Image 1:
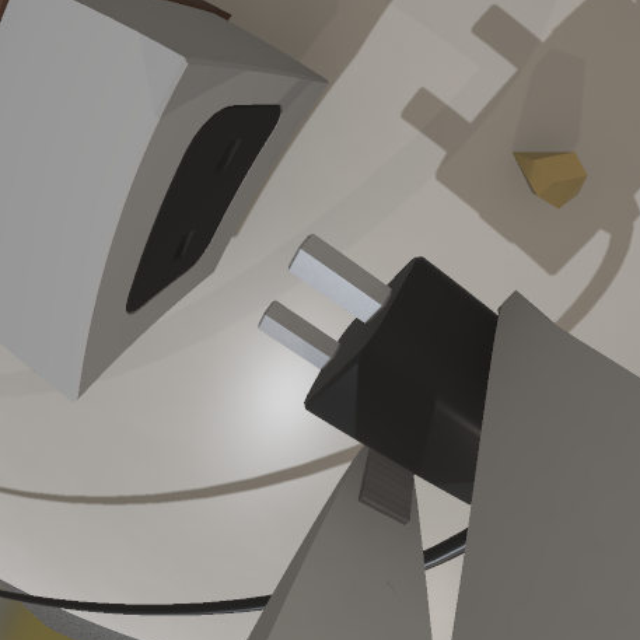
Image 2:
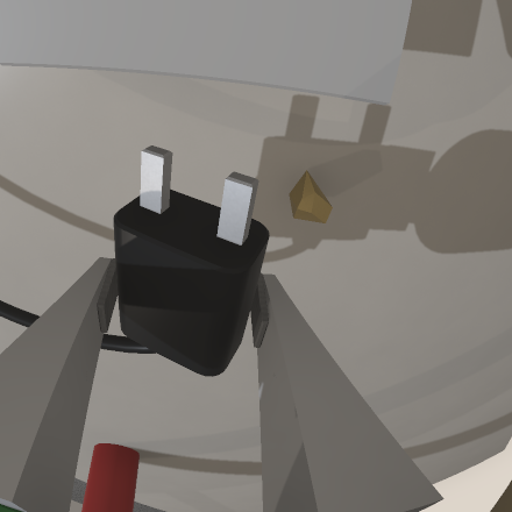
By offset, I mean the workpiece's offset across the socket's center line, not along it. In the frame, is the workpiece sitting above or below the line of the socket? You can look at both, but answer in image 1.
Below

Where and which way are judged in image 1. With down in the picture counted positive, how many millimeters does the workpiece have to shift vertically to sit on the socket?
-4.5 mm

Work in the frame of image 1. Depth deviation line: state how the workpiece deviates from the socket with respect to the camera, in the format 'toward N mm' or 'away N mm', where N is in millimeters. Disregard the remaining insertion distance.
toward 8.6 mm
